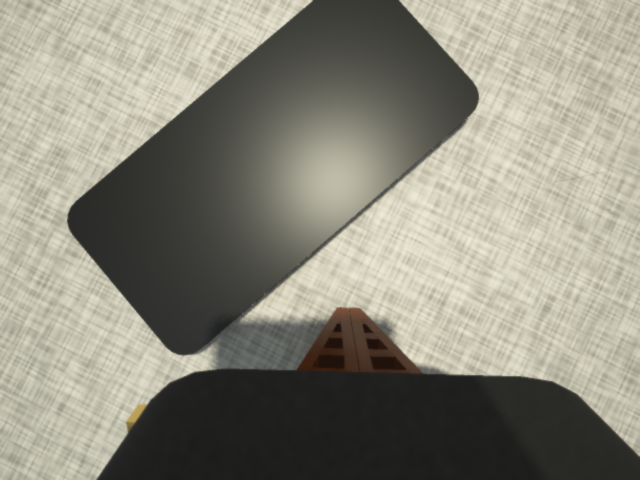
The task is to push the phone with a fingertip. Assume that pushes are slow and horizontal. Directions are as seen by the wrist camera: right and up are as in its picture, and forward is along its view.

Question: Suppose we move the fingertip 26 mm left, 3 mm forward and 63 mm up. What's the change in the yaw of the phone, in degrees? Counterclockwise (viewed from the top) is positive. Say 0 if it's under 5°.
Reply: 0

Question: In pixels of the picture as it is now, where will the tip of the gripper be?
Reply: (280, 159)

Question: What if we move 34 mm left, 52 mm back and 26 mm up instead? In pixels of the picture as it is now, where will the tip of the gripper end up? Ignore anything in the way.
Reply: (218, 264)

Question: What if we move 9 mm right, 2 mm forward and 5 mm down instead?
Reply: (371, 336)
